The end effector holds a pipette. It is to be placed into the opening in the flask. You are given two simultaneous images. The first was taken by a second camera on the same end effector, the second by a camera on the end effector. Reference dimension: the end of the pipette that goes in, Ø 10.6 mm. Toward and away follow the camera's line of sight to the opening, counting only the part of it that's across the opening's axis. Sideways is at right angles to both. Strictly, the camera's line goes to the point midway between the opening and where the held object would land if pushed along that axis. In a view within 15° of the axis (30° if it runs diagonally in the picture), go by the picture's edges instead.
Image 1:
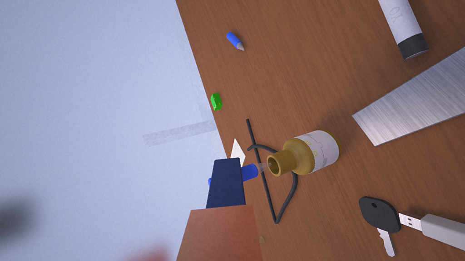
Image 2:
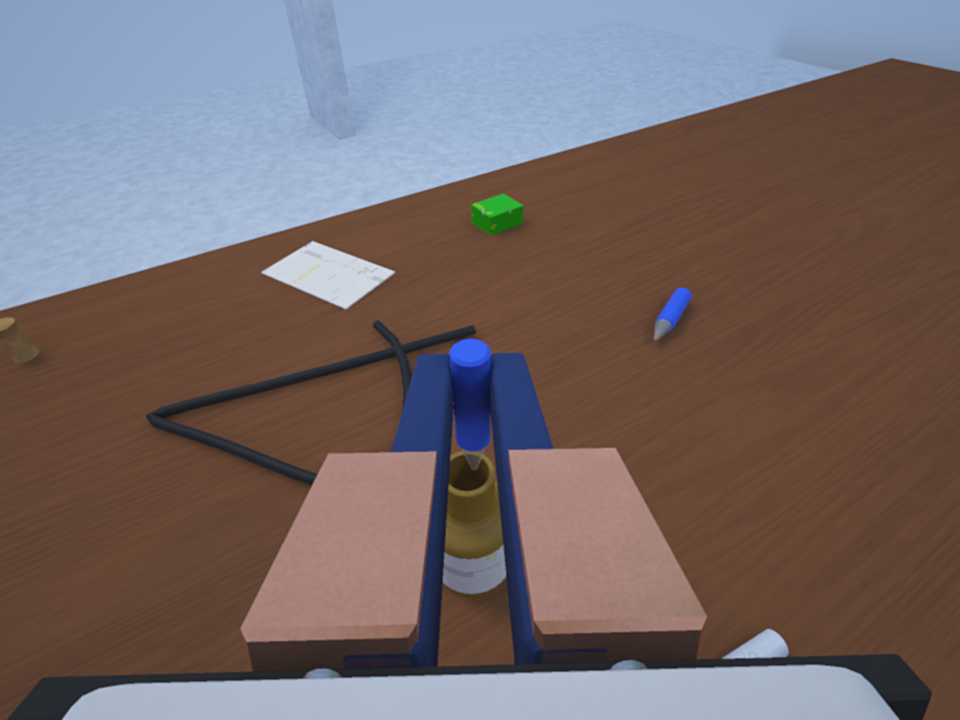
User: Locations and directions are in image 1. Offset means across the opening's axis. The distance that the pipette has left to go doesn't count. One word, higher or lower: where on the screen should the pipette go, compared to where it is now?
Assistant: lower
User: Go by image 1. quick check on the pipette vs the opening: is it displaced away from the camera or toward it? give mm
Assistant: toward the camera, 1.4 mm
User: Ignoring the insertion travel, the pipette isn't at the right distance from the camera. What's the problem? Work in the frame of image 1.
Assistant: It's too close to the camera.
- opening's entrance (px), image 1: [273, 165]
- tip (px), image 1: [270, 163]
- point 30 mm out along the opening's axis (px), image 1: [244, 176]
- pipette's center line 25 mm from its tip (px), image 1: [247, 172]
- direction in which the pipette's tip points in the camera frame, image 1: [0.91, -0.23, 0.35]
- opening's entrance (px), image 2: [467, 472]
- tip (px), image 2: [474, 467]
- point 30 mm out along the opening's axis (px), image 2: [464, 419]
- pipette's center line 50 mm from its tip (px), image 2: [470, 372]
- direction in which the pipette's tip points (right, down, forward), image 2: [0.02, 0.73, 0.68]
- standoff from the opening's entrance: 2.2 mm
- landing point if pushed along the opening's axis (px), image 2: [474, 471]
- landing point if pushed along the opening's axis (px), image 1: [272, 163]
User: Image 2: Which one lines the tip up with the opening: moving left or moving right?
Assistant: left
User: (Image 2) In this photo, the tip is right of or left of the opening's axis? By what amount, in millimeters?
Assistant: right, 2.7 mm
